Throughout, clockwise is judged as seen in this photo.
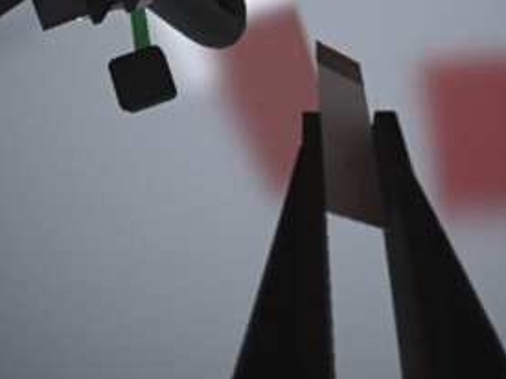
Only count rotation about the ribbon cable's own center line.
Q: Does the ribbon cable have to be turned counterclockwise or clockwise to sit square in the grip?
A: counterclockwise
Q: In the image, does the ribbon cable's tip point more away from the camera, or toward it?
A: away
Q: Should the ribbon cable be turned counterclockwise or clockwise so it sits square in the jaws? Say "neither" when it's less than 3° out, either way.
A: counterclockwise
